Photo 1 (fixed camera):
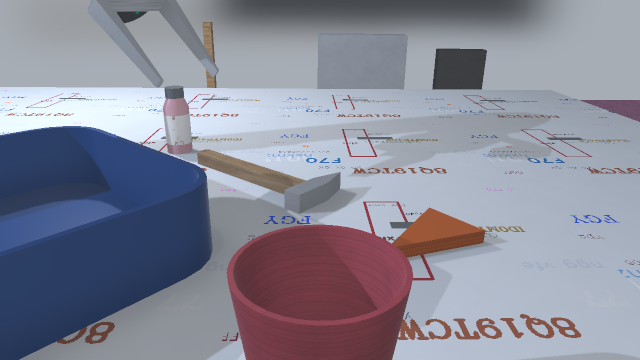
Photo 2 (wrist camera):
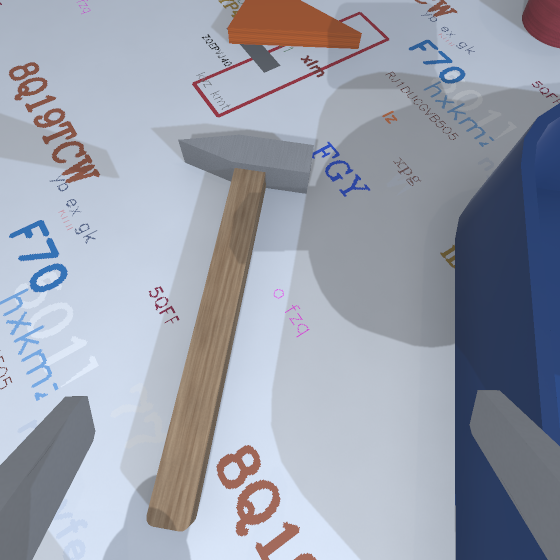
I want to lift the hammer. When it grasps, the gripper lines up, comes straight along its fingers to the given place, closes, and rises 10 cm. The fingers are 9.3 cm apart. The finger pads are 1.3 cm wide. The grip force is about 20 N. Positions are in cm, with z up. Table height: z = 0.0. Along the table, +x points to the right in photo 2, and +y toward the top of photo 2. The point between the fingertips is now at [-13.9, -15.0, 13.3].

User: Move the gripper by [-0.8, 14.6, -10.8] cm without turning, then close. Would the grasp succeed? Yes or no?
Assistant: No

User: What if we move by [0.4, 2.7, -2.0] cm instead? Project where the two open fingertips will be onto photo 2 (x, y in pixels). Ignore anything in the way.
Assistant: [145, 328] and [439, 325]

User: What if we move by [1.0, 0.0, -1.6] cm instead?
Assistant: [153, 418] and [483, 412]

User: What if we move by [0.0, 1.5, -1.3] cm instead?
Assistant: [119, 361] and [440, 357]

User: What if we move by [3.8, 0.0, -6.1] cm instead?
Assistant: [257, 425] and [496, 421]
